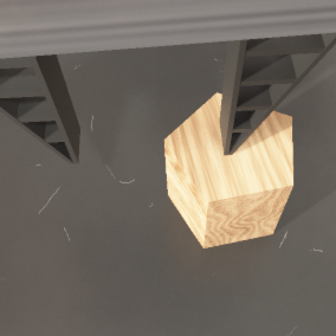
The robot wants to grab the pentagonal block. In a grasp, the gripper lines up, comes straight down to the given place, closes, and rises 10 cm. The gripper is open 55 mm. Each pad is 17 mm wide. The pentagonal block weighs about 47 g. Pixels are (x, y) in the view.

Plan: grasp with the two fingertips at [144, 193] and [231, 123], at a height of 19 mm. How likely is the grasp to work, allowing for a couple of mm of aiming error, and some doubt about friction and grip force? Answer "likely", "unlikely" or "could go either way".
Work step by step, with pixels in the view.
Way in: clear.
The fingers overlap it by 24 mm from their tips.
Width at the pads: 38 mm
Once gripped, the pads press on it about 20° from head-on.
Weight: about 47 g
Center of mass: [229, 175], 20 mm horizontally from the middle of where it's gripped
The pads can hold that.
Answer: likely
